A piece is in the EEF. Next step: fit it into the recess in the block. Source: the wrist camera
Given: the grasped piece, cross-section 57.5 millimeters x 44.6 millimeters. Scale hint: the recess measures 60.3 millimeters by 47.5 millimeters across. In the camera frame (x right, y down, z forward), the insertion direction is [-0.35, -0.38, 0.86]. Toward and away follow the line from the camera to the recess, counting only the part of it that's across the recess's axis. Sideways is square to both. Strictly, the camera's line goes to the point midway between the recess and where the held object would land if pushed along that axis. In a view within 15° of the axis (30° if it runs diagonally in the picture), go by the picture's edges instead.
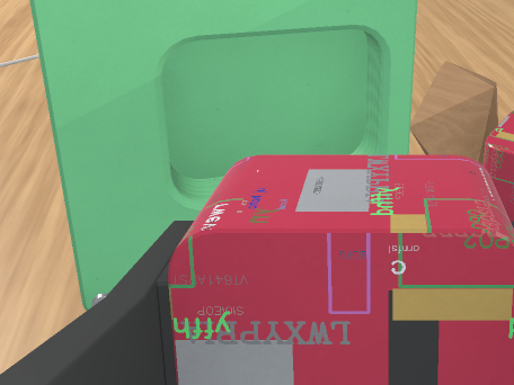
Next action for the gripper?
Swing the piece's tail end 15° right and 18° to the far side, pivoting on its leading end. Shift the piece 10.7 mm to the near side. Then slide it straight in.

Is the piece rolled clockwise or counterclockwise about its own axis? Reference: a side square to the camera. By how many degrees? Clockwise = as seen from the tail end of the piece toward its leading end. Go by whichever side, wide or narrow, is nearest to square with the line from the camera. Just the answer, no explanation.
counterclockwise, 5°

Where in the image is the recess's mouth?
(281, 118)

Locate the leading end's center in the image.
(358, 252)

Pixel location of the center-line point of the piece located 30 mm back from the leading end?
(352, 331)

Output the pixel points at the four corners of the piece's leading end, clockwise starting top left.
(222, 156), (492, 156), (485, 341), (233, 341)

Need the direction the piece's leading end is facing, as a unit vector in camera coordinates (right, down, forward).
[0.00, -0.24, 0.97]

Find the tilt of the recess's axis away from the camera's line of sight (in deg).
27°

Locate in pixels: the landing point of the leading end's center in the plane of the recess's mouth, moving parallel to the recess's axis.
(299, 146)

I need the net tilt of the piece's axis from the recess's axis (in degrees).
23°
